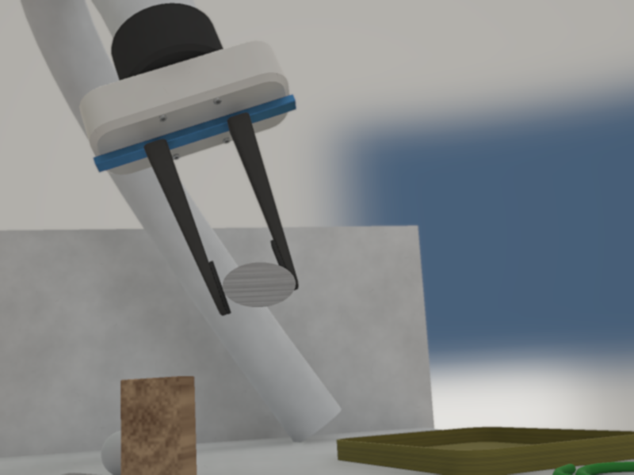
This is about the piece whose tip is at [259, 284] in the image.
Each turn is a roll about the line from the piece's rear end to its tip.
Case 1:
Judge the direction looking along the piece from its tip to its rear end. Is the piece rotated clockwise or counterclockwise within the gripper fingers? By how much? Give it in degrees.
clockwise, 17°
